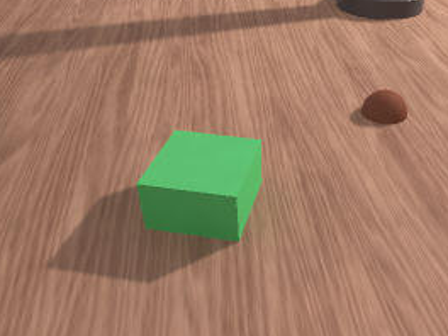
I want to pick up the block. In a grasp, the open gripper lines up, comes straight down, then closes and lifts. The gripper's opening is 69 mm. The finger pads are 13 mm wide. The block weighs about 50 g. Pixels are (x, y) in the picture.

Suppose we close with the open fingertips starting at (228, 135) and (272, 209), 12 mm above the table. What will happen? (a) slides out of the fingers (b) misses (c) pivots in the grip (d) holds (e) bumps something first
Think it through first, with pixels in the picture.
Way in: clear.
The fingers overlap it by 14 mm from their tips.
They meet a corner or a slope.
That's too steep for friction to hold.
Answer: a
